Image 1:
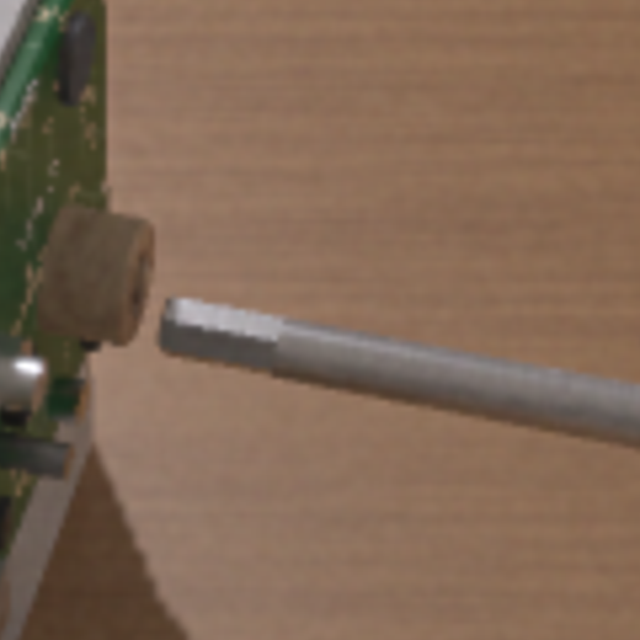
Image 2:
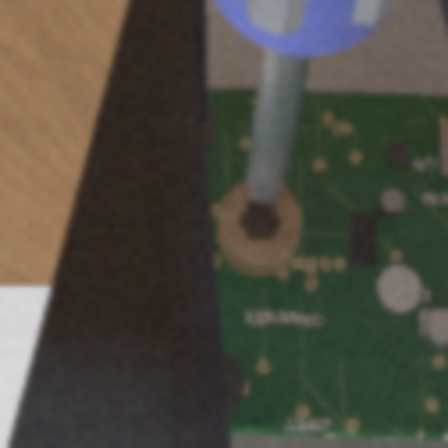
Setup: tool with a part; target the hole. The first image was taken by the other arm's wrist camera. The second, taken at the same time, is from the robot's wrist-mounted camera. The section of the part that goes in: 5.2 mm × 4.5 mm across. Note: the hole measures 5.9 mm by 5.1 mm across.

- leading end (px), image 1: (163, 325)
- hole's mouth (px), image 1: (139, 283)
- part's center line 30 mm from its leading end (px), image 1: (521, 394)
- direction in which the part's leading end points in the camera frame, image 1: [-0.95, -0.18, 0.25]
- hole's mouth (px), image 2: (260, 219)
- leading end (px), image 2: (265, 185)
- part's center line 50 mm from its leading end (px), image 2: (285, 61)
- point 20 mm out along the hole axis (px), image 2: (268, 180)
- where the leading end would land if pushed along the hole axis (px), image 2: (264, 189)
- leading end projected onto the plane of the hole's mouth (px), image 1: (138, 320)

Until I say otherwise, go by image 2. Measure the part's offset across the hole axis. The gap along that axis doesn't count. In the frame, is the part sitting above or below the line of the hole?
Above

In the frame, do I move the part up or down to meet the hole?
down

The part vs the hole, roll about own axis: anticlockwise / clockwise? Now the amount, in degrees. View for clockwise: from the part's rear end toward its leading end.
anticlockwise, 1.8 degrees
